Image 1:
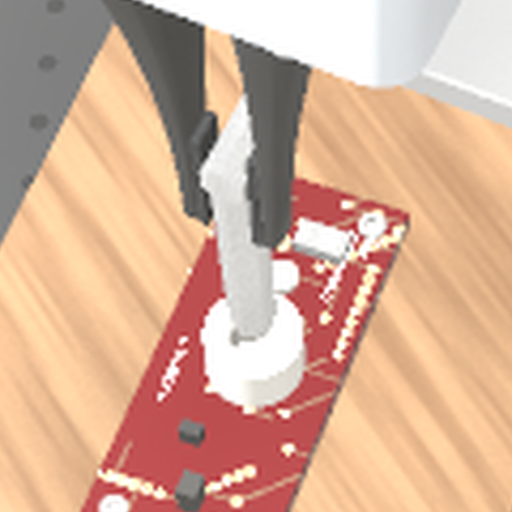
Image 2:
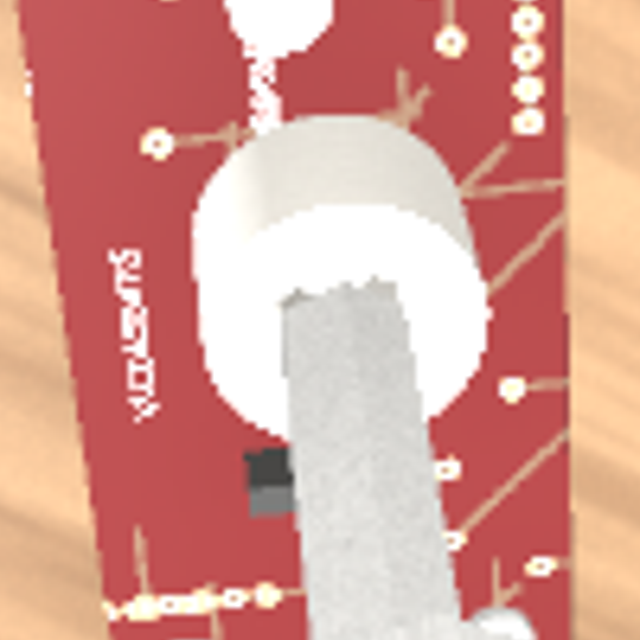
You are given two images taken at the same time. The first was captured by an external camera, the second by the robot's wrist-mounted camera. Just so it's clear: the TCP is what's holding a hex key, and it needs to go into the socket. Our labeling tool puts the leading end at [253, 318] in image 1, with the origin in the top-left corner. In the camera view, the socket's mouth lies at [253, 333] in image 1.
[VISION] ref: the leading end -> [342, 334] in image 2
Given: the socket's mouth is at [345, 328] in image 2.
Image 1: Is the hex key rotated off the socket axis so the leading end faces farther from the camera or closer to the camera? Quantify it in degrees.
1° farther
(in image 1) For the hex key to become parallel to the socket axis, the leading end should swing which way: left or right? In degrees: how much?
1° left
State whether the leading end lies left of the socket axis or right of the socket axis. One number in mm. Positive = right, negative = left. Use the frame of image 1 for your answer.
0.3
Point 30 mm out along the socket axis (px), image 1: [246, 248]
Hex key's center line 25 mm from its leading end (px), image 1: [244, 249]
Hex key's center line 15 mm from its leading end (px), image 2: [364, 484]
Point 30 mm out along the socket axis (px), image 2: [401, 637]
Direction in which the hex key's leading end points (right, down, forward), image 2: [0.00, -0.61, 0.79]
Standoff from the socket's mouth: 2.7 mm
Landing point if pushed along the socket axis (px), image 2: [338, 310]
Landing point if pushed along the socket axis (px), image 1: [254, 326]
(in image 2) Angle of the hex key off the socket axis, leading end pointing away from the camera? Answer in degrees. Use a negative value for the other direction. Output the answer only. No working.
-1
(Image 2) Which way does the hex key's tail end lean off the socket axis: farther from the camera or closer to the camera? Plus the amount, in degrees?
1° farther
